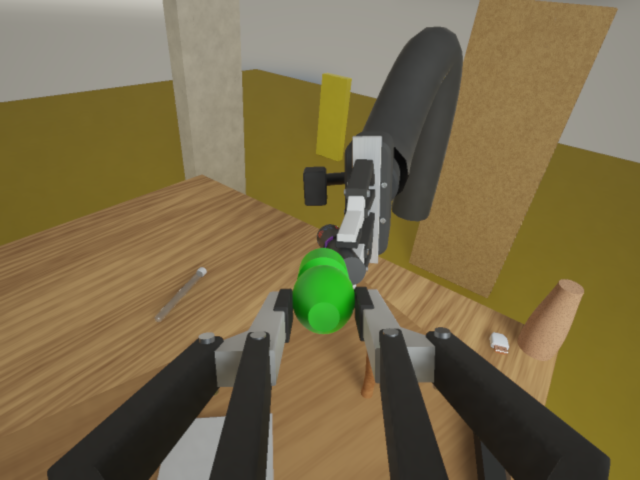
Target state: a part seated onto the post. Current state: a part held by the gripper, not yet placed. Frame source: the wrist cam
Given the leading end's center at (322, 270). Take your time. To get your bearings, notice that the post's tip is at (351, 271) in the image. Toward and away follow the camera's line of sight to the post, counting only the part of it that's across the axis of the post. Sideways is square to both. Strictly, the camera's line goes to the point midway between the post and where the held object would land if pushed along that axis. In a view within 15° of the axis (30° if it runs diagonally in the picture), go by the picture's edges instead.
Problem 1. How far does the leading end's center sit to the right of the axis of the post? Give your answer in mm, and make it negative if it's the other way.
-14.0
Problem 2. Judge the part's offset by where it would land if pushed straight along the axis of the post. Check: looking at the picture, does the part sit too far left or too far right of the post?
Too far left
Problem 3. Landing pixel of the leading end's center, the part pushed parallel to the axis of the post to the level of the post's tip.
(320, 264)
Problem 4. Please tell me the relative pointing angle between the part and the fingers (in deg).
0°
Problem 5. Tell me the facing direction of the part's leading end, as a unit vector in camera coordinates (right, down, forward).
[0.00, -0.19, 0.98]
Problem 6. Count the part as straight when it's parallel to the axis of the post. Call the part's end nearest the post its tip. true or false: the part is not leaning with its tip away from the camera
false
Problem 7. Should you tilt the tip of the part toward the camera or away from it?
toward
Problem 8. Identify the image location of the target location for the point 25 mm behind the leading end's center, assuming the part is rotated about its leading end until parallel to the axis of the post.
(329, 287)
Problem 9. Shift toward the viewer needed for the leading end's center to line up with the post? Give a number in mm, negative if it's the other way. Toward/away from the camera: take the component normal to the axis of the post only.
-12.4
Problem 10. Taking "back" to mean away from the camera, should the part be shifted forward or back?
back
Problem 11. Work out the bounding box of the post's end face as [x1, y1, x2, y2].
[336, 257, 365, 285]
